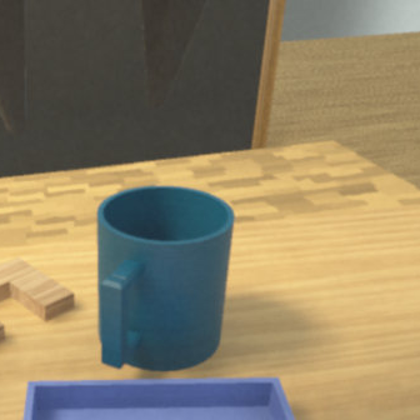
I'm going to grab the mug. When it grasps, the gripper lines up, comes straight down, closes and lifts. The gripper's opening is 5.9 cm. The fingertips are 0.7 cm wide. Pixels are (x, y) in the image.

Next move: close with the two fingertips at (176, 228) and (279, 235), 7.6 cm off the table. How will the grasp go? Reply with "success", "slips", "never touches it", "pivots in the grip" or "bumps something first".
success
